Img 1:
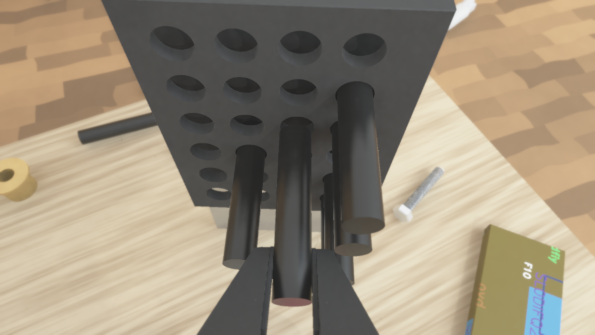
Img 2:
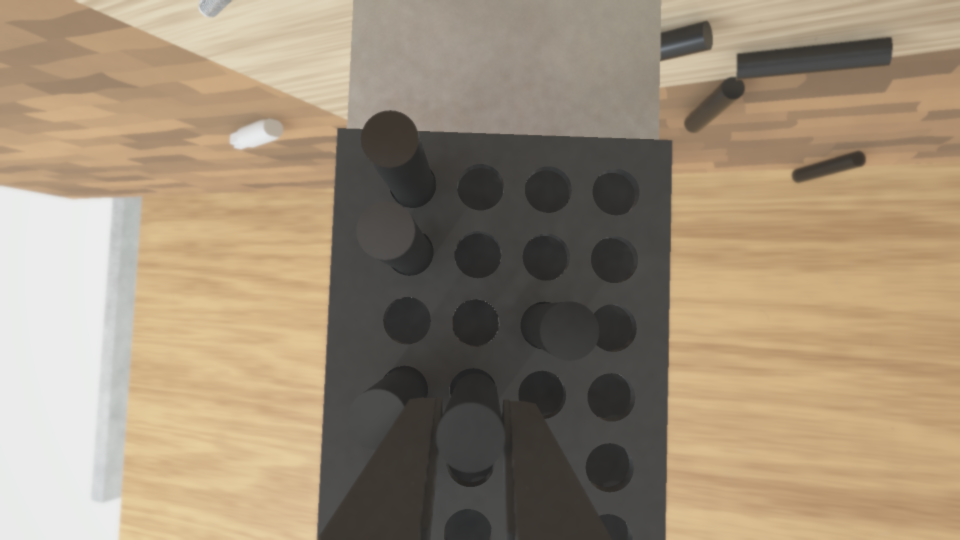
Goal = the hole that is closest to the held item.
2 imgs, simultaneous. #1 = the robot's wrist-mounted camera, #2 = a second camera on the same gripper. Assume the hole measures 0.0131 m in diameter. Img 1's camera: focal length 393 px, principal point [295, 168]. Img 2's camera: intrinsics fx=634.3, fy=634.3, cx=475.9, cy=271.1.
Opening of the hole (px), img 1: [297, 127]
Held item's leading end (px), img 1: [295, 134]
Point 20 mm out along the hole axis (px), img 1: [295, 173]
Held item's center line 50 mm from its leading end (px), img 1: [292, 267]
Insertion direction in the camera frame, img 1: [0.03, -0.85, 0.52]
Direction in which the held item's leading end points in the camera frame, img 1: [0.02, -0.86, 0.51]
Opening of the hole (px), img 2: [473, 392]
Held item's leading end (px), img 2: [475, 395]
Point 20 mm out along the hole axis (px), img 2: [472, 402]
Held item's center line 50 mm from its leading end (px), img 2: [471, 427]
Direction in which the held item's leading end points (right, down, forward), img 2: [0.01, 0.08, 1.00]
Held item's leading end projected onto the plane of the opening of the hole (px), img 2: [475, 393]
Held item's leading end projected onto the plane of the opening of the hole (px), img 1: [295, 126]
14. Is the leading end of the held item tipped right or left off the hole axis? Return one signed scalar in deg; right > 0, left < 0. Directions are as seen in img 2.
1
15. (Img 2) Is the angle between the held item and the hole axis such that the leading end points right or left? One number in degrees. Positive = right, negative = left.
1
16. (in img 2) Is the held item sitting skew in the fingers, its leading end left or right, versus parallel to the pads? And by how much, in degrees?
Right, 1 deg
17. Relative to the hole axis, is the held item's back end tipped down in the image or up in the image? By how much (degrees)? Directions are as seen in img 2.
Up, 1 deg
